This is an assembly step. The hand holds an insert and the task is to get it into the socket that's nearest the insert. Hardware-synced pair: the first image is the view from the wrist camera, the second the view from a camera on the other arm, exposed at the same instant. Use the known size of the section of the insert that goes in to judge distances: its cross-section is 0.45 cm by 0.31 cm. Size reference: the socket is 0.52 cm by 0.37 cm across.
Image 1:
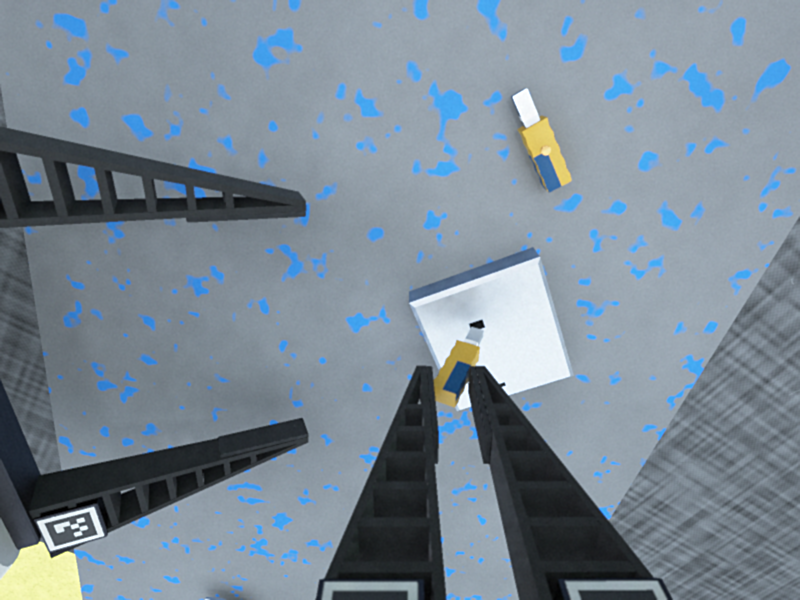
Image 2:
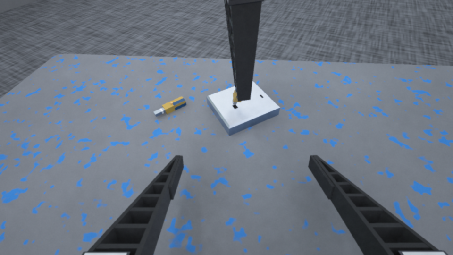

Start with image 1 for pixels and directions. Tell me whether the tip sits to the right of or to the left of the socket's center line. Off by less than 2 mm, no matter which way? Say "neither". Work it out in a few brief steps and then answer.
Tip at (477, 331), socket at (477, 325)
Gap along the axis ≈ 5.9 mm
Pushed straight in, it lands at (475, 323)
Its miss has a component of 1.2 px to the left
Scale that way ≈ 2.84 px/mm
Offset = 1.2 / 2.84 = 0.4 mm
Answer: neither

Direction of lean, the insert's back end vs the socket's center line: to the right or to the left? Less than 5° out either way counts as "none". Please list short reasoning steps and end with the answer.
Tip at (477, 331)
30 mm back along its center line: (444, 393)
If it were straight, that would be at (491, 385)
The difference has a component of 48.1 px to the left
At about 3.43 px/mm, that's 48.1 / 3.43 = 14.0 mm
Its back end leans asin(14.0 / 30) = 28° that way, so its tip points to the right
Answer: Left

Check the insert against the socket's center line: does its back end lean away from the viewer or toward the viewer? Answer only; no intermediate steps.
Away

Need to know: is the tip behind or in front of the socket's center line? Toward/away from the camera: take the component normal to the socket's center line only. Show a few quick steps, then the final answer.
Image 1: tip at (477, 331), socket at (477, 325)
Image 2: tip at (234, 102), socket at (235, 106)
Let g be the gap along the axis, d the offset away from image 1's camera, and s the offset to the right in image 1
s ≈ -0.4 mm
In image 1 it looks 2.1 mm out along the axis: 0.51 g + 0.86 d = 2.1
In image 2 it looks 3.8 mm out along the axis: 0.73 g + 0.28 d + 0.63 s = 3.8
Solving: g = 6.0 mm, d = -1.1 mm
Answer: In front

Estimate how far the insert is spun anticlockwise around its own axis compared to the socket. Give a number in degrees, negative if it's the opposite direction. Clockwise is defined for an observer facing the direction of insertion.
-23
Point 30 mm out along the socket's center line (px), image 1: (490, 375)
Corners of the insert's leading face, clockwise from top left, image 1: (471, 326), (484, 330), (483, 336), (470, 333)
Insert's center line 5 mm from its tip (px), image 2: (235, 100)
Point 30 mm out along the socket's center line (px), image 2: (234, 78)
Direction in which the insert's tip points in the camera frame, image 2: [-0.20, 0.28, 0.94]
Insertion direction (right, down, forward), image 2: [0.04, 0.66, 0.75]
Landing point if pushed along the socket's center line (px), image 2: (234, 107)

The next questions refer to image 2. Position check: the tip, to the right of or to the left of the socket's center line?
Left

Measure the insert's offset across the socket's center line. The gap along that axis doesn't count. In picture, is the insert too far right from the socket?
No
